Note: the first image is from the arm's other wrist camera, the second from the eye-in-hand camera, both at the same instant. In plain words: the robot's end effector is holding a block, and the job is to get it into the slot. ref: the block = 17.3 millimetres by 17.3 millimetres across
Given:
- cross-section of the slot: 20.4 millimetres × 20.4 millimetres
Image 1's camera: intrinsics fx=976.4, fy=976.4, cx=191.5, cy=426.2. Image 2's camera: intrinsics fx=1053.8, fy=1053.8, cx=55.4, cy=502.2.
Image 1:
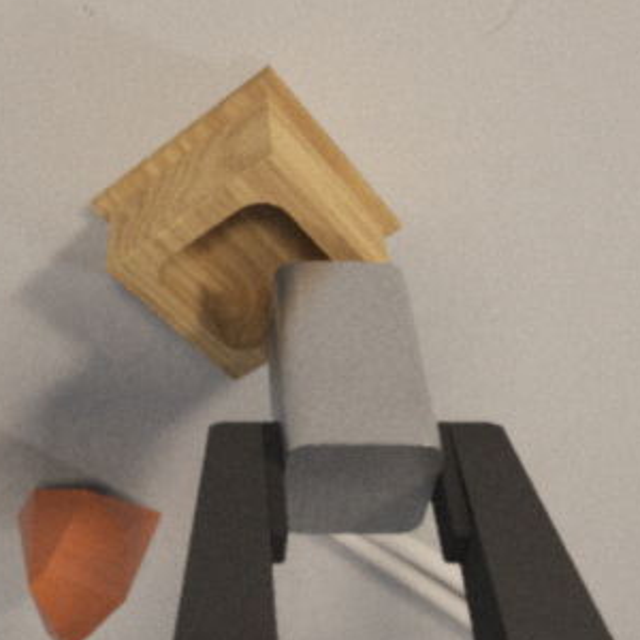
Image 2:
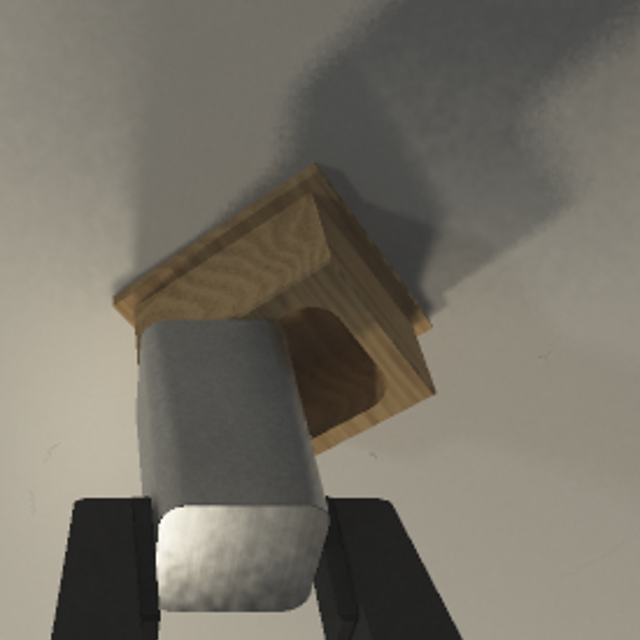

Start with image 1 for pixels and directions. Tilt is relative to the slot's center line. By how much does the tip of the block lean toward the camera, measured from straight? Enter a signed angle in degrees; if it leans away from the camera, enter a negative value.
2°
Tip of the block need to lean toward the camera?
No
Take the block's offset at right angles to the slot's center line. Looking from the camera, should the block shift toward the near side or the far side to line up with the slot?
Near side
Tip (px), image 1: (333, 311)
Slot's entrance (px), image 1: (251, 281)
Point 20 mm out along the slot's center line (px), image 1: (258, 389)
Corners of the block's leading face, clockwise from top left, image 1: (272, 261), (408, 261), (388, 356), (265, 356)
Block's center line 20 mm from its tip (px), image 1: (348, 424)
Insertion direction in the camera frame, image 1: [0.00, -0.74, 0.67]
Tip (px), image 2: (207, 376)
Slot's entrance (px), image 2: (289, 386)
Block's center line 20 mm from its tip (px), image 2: (226, 491)
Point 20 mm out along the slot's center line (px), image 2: (315, 502)
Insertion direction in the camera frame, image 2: [0.00, -0.74, 0.67]
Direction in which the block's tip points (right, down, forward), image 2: [0.00, -0.72, 0.69]
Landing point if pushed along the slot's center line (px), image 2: (206, 365)
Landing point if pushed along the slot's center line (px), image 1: (331, 301)
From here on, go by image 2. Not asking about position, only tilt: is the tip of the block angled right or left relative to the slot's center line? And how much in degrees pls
Left, 1°
